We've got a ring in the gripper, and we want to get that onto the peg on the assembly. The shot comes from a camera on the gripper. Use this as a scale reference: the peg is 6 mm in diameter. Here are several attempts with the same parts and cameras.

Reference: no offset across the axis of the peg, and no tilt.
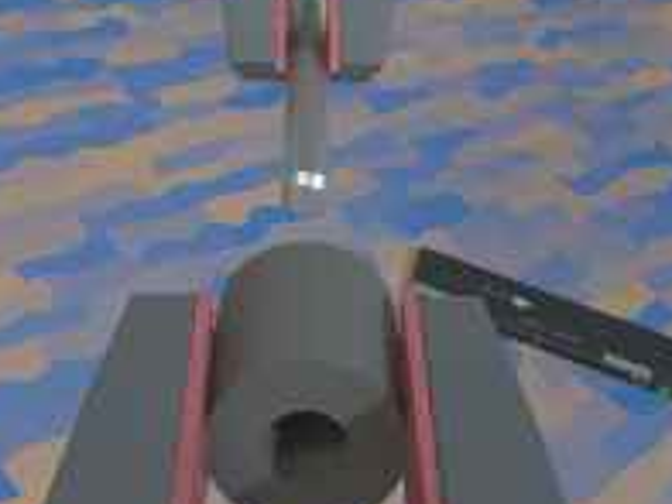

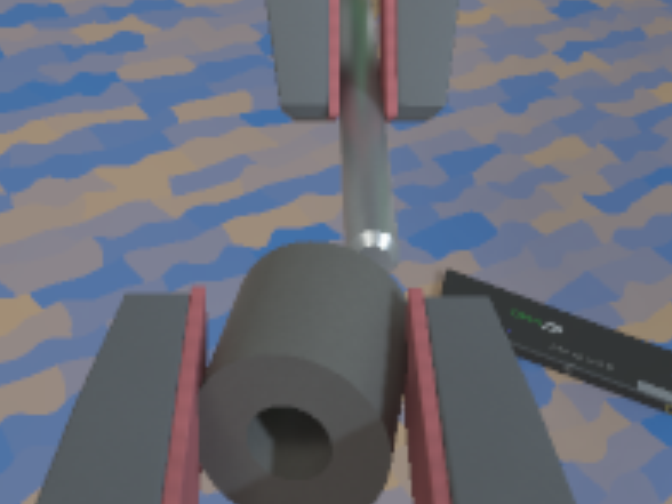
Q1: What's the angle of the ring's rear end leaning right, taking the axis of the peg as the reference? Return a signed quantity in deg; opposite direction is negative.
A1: -11.4
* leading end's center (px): [324, 318]
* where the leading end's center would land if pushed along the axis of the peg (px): [323, 262]

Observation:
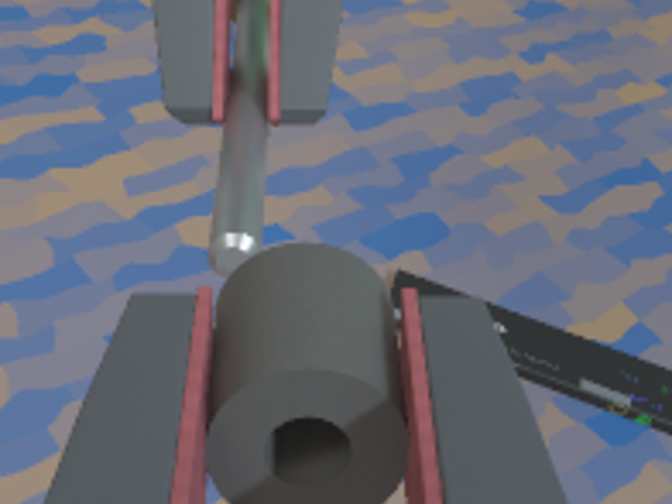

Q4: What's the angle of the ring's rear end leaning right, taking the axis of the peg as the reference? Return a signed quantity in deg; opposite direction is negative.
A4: +1.4

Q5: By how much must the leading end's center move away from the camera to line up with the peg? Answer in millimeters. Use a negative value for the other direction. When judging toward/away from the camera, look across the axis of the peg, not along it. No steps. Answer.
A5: +2.7
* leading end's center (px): [304, 315]
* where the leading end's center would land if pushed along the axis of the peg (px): [304, 244]

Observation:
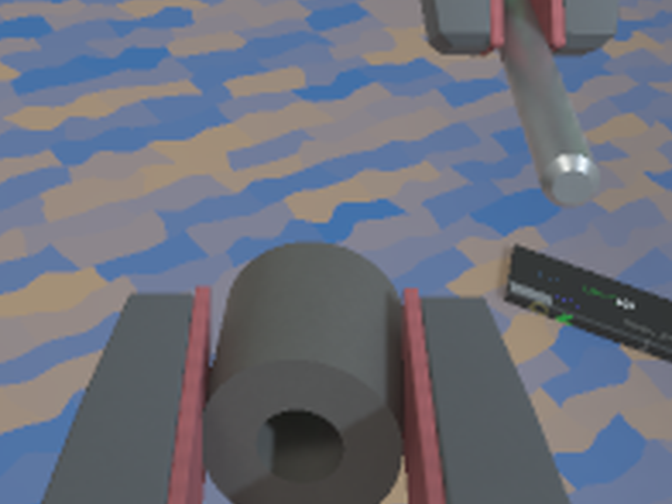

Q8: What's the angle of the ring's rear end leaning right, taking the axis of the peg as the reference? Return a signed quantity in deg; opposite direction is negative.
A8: -4.7

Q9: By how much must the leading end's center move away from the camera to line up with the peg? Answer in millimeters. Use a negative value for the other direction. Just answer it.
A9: -8.9
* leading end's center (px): [314, 317]
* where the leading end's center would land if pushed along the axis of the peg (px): [314, 301]

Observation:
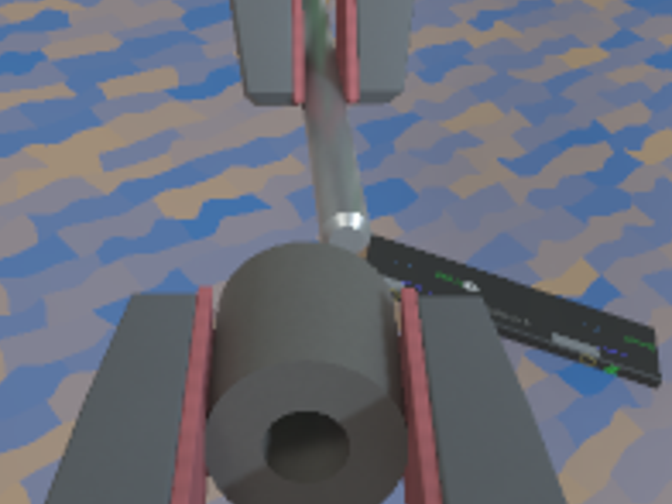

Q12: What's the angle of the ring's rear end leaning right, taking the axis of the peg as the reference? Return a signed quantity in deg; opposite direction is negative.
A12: -4.2

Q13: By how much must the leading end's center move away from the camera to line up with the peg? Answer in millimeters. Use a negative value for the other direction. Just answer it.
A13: +4.6
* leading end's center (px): [306, 317]
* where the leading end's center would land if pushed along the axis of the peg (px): [295, 213]

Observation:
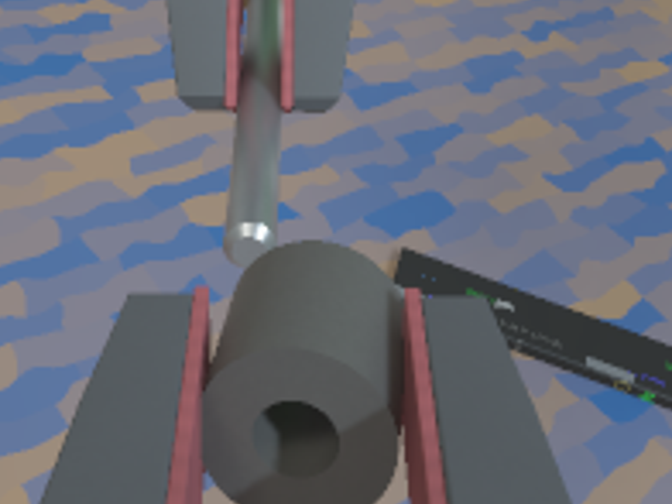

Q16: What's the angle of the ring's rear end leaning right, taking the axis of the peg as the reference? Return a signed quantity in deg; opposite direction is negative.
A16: -7.6

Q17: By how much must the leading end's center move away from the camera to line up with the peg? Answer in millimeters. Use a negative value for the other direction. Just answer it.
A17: +1.2
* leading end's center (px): [319, 320]
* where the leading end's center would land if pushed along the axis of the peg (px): [318, 245]

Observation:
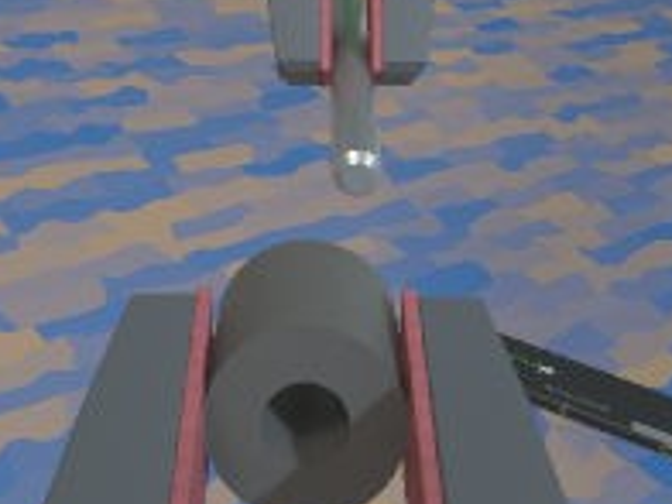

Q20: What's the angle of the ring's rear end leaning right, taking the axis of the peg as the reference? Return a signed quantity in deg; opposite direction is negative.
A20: 0.0

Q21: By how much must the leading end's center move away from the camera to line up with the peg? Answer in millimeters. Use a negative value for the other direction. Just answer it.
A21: -2.8
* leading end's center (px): [307, 324]
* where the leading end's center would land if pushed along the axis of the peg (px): [307, 200]

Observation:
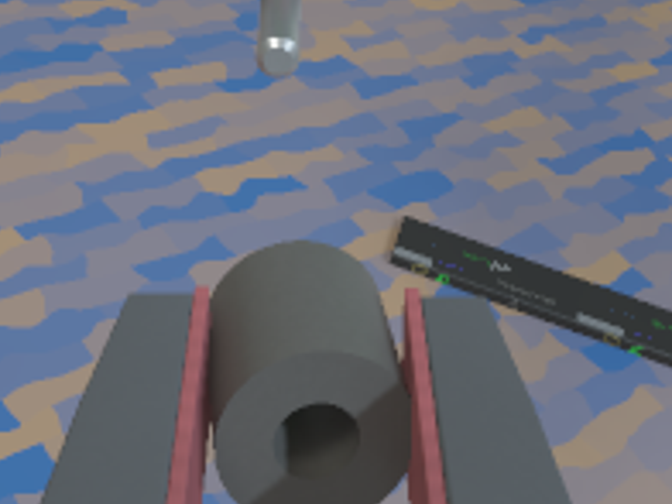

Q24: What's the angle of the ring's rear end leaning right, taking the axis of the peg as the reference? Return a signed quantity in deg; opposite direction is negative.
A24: +7.5

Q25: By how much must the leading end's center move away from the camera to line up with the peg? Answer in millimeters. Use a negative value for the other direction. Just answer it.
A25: -7.1
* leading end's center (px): [293, 319]
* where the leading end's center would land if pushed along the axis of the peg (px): [297, 109]
